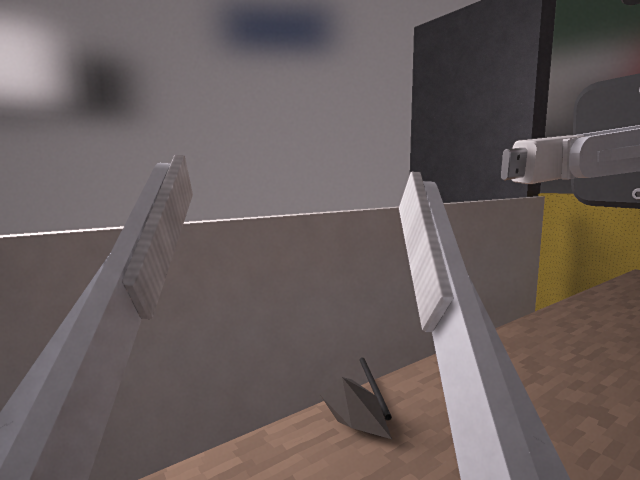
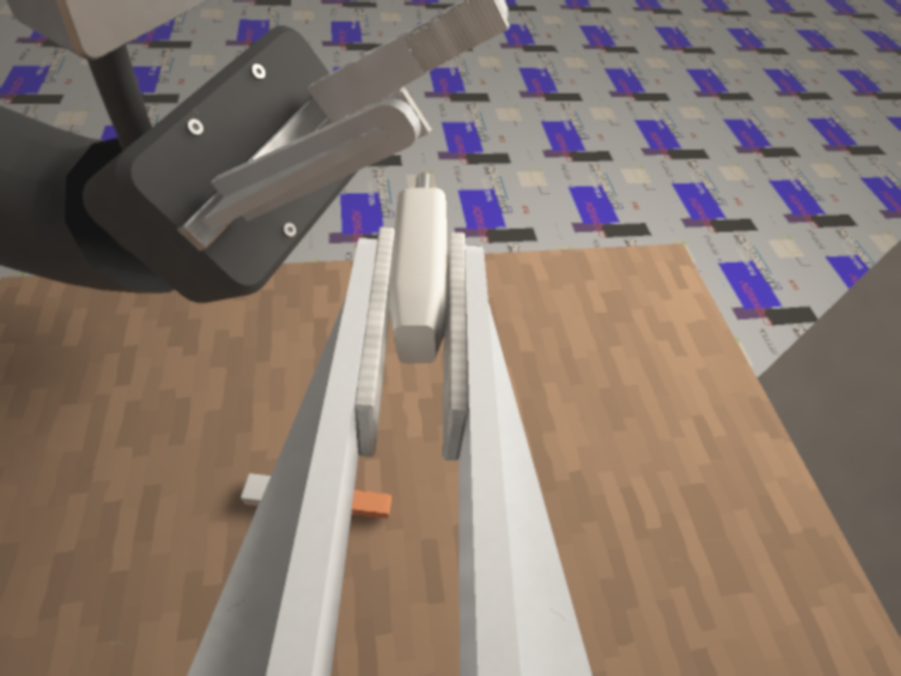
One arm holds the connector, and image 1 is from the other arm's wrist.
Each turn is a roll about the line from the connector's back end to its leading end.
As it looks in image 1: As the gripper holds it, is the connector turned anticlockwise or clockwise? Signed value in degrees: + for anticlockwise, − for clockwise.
-6

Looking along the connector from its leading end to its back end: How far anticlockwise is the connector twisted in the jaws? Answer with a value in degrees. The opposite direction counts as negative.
-6

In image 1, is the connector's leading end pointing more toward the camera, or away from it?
Toward

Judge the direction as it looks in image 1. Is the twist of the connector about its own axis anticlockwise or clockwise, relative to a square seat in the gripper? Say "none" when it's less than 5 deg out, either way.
Clockwise
